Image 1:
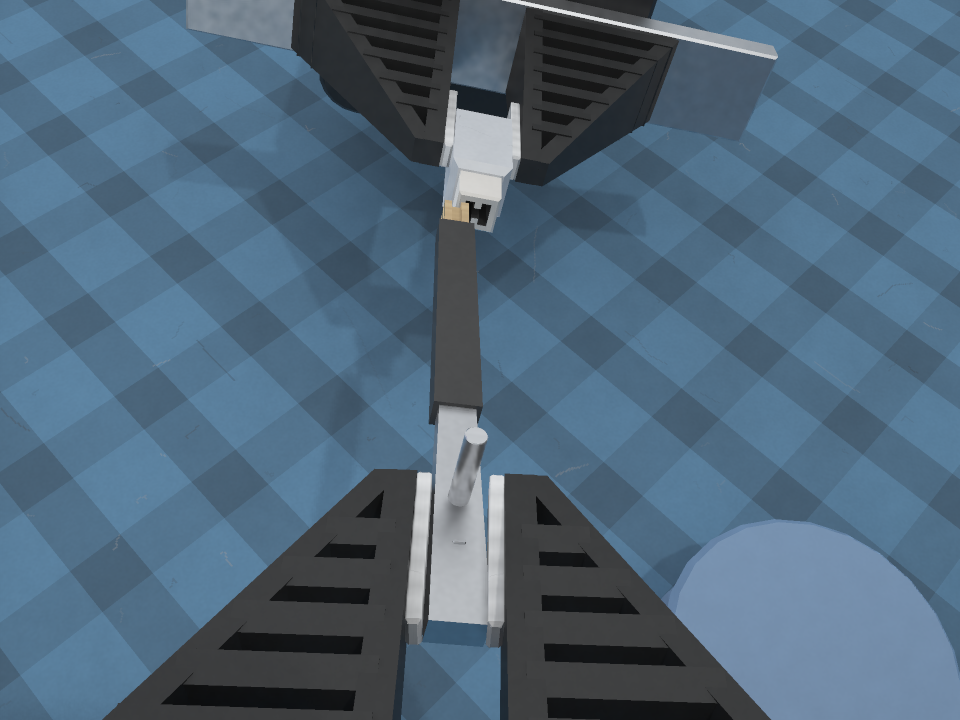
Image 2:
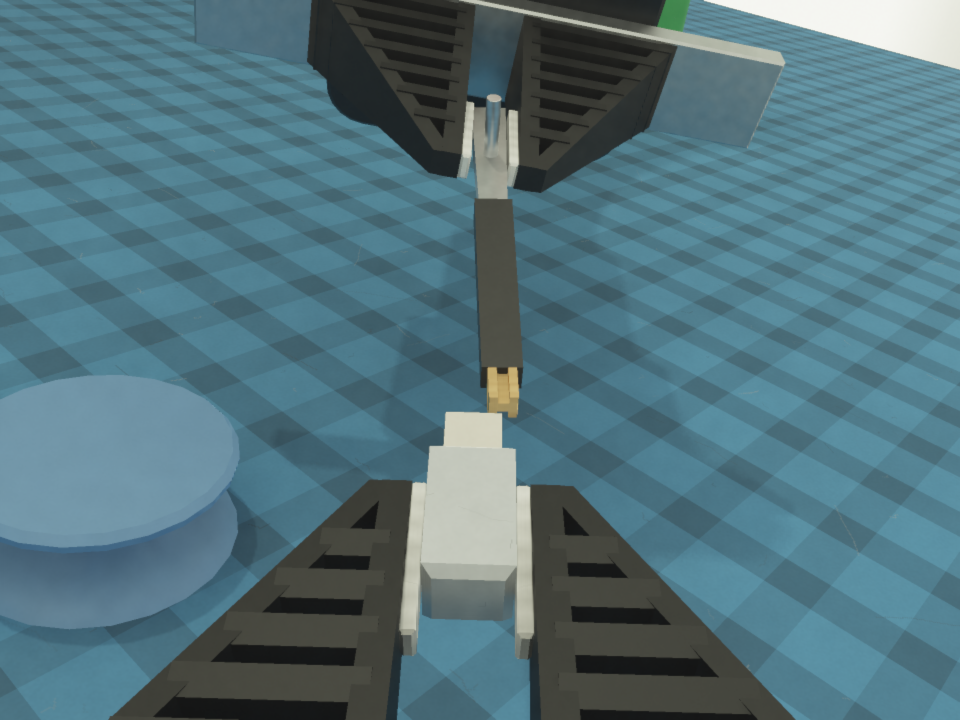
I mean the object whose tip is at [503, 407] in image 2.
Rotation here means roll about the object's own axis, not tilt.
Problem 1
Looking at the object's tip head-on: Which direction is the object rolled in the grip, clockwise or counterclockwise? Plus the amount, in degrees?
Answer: Counterclockwise, 8.8 degrees
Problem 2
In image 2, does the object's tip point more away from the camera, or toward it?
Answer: Toward
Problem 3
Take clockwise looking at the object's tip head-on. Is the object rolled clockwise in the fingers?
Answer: No
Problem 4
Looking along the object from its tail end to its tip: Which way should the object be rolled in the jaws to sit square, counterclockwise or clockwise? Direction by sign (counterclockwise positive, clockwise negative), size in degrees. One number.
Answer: 8.8
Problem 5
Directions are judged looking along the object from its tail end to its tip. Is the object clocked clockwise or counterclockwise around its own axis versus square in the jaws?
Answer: Clockwise
